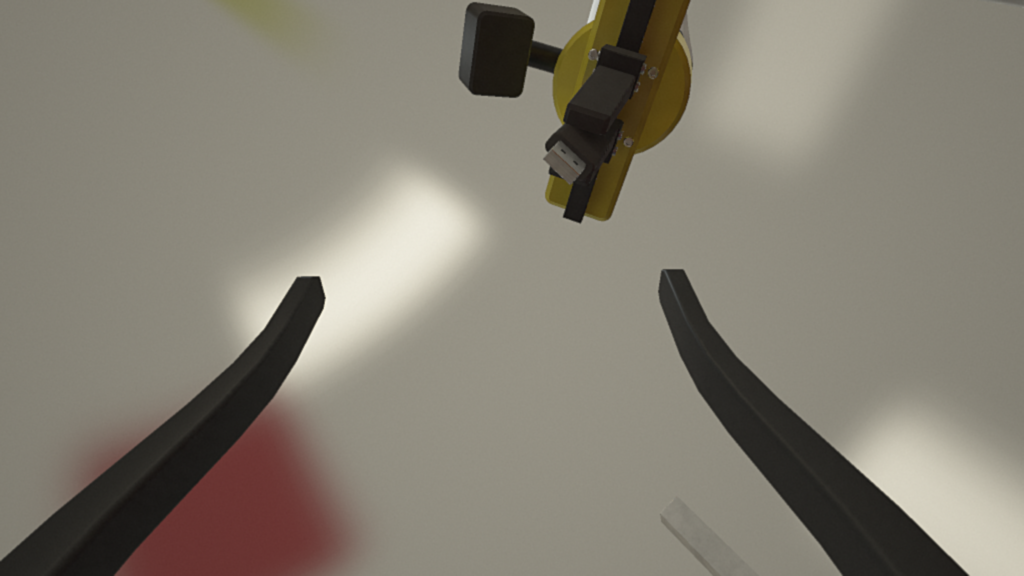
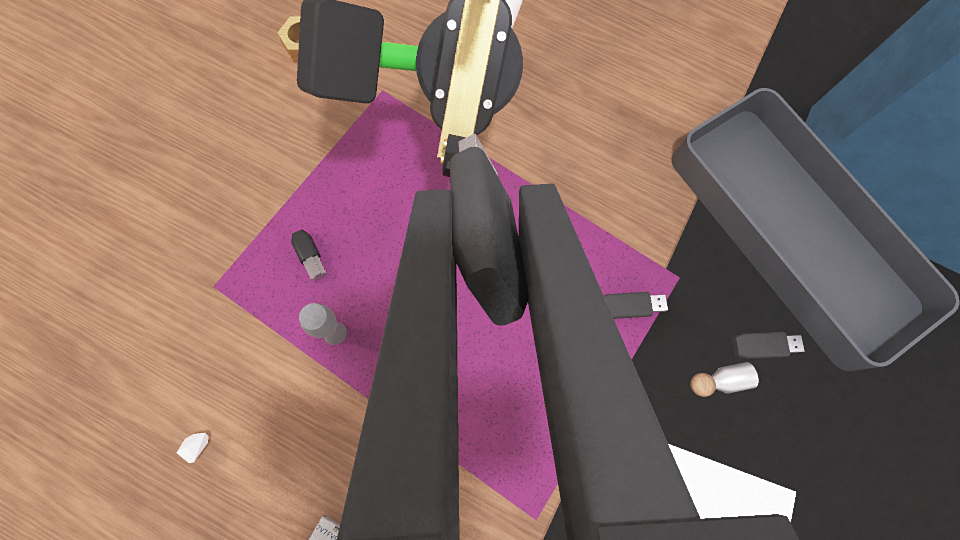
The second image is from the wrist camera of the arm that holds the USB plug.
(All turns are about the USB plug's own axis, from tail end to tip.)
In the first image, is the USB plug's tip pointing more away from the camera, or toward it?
toward
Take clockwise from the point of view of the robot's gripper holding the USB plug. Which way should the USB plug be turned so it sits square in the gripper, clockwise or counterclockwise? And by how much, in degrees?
25° clockwise
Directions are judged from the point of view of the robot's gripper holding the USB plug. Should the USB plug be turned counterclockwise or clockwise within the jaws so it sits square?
clockwise
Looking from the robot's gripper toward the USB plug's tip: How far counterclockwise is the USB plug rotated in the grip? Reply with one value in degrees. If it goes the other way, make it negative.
25
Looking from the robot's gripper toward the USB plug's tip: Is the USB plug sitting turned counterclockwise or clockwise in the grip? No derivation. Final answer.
counterclockwise
